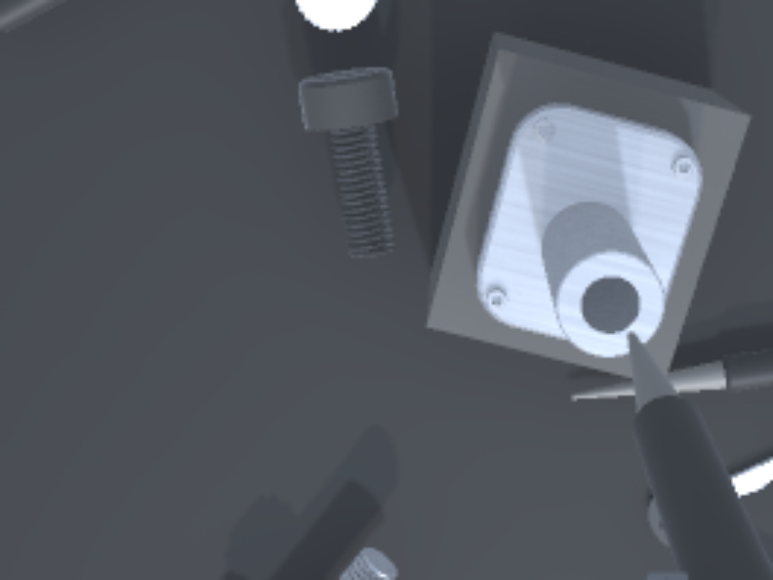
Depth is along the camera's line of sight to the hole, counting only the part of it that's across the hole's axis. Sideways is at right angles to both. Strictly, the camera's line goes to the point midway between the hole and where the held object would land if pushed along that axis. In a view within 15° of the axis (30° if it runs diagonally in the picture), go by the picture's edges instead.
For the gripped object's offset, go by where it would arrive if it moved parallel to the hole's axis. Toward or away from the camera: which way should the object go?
Away from the camera

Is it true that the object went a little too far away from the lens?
No

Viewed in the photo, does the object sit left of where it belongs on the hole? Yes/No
No

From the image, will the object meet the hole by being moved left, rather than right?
Yes

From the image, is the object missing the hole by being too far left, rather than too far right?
No
